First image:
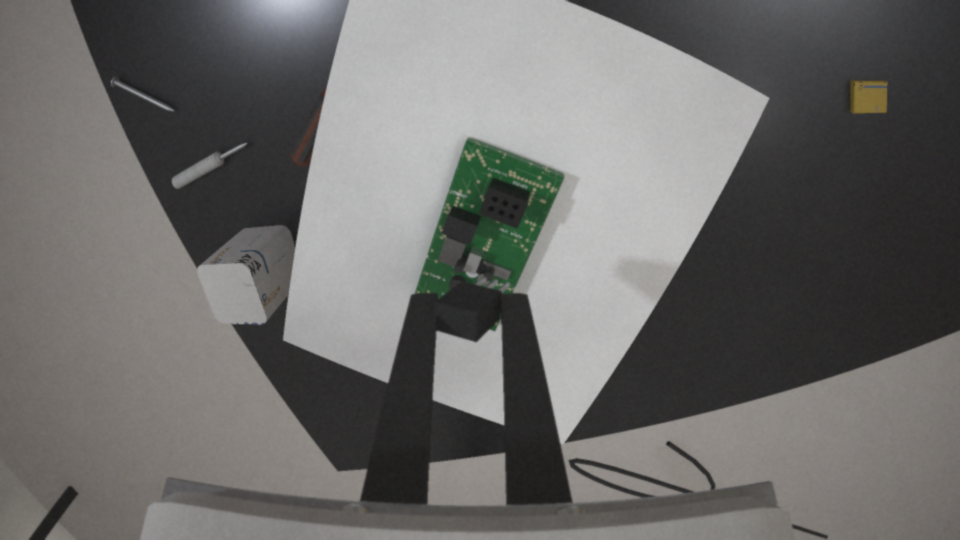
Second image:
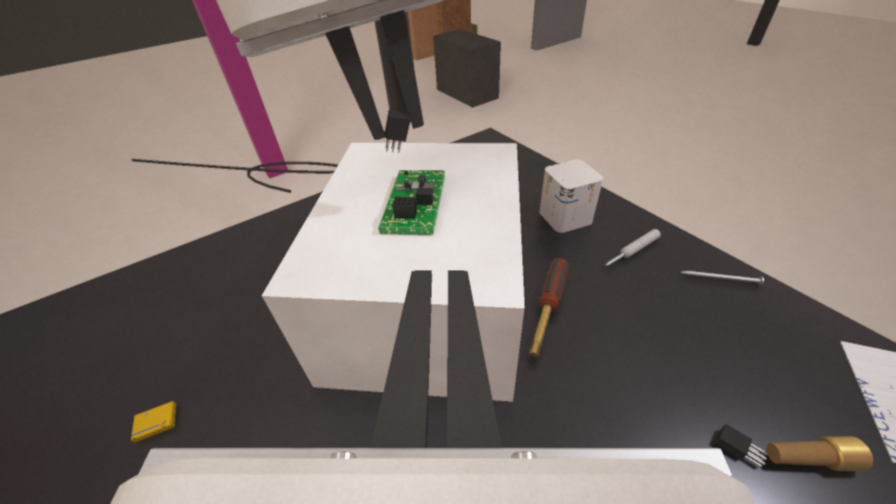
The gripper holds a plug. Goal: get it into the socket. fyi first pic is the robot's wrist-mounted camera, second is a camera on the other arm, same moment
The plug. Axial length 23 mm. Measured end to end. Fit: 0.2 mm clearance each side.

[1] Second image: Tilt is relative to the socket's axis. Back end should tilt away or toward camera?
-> away
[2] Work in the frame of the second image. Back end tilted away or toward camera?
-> toward
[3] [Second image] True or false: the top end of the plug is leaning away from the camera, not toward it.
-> False
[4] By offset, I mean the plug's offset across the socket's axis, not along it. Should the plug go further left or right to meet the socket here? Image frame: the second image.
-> right
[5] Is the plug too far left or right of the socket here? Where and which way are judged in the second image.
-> left
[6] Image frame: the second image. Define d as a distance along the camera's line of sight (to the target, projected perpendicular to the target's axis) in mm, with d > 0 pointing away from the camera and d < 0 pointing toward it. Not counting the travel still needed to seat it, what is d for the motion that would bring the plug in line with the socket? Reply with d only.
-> -11.4
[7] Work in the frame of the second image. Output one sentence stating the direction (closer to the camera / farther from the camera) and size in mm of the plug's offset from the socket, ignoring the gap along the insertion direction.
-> The plug is 11.4 mm farther from the camera.
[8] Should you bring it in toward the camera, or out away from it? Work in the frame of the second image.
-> In toward the camera
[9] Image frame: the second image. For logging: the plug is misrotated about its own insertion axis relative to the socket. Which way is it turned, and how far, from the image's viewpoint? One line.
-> counterclockwise 19 degrees
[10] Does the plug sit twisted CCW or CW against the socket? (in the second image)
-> It sits twisted 19° CCW.
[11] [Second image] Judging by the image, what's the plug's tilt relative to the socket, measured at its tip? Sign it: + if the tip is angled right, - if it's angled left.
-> -18°
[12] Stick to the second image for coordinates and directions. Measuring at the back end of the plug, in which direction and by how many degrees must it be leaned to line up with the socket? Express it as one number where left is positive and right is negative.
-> +18°
